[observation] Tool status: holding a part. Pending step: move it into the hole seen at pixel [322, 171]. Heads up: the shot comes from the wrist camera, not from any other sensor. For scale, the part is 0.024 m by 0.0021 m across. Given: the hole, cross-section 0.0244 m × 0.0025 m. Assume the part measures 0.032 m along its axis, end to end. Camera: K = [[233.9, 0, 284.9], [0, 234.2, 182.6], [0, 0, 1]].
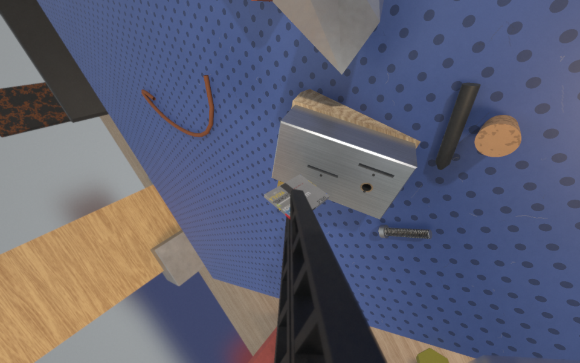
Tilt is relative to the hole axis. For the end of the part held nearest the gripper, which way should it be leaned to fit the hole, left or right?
right
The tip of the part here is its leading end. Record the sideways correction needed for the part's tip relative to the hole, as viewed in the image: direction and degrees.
Left, 22°
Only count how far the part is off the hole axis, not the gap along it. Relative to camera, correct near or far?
Far
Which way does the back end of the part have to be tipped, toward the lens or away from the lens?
Away from the lens
